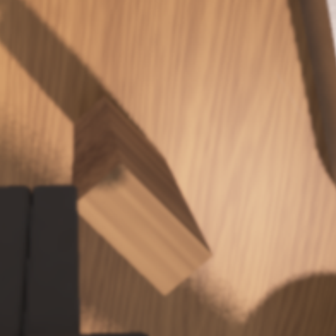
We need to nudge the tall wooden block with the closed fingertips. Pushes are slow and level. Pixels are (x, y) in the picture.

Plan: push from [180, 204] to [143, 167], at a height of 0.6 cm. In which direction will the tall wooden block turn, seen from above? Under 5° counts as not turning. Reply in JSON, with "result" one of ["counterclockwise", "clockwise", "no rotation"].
{"result": "no rotation"}
